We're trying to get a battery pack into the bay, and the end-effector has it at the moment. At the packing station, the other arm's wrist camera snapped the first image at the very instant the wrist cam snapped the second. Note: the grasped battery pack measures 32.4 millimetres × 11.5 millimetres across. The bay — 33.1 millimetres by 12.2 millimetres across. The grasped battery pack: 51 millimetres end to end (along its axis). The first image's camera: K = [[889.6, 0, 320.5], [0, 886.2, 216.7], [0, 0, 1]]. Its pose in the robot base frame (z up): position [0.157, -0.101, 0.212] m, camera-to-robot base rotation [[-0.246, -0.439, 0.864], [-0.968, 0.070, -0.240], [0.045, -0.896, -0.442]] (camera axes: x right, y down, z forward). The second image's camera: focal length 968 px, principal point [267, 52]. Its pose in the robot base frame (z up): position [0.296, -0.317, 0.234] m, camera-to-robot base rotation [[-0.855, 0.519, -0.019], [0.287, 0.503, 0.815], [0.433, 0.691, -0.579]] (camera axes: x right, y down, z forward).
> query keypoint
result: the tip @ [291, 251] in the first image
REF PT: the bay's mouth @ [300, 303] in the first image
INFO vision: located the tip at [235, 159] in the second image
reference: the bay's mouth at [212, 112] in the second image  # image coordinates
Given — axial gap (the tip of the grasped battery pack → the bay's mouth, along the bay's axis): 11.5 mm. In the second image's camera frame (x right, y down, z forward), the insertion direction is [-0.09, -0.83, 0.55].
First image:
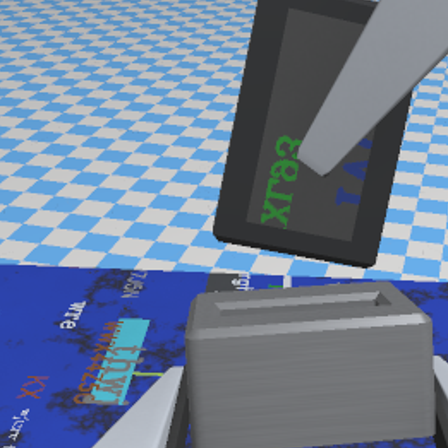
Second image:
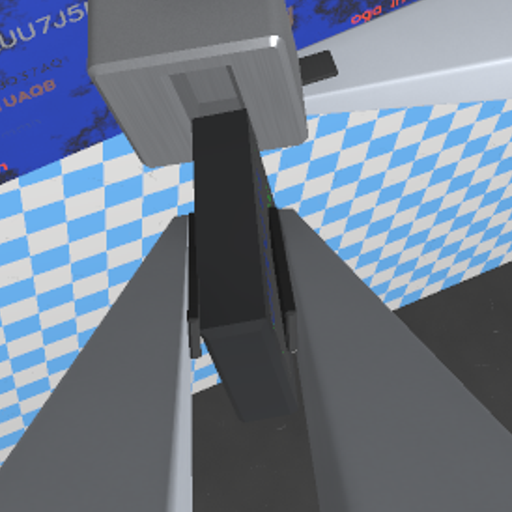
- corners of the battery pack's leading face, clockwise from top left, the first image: [218, 234], [359, 261], [366, 269], [218, 241]
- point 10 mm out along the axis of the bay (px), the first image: [298, 256]
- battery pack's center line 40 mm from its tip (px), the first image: [331, 55]
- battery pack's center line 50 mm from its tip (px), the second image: [251, 371]
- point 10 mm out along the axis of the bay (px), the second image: [215, 152]
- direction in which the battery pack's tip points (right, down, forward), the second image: [-0.08, -0.67, 0.74]
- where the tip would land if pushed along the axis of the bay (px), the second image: [231, 113]
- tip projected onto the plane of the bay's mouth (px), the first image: [294, 307]
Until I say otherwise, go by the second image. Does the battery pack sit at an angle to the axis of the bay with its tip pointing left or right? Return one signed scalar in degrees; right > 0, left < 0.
0
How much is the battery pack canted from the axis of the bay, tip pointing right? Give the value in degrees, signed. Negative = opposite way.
0
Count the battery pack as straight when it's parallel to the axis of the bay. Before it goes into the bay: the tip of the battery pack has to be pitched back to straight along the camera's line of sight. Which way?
Toward the lens
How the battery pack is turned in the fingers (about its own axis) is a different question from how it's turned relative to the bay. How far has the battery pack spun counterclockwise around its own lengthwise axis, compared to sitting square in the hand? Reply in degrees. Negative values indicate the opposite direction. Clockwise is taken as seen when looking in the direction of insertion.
10
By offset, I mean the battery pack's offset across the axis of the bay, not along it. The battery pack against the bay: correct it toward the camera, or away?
toward the camera
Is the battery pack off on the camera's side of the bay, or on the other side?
the other side
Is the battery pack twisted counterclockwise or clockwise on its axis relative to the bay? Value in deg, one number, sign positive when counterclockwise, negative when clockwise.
1
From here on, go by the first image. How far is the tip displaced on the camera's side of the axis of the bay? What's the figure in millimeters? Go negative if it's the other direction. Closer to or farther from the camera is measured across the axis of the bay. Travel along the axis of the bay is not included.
4.1
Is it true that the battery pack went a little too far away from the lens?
No
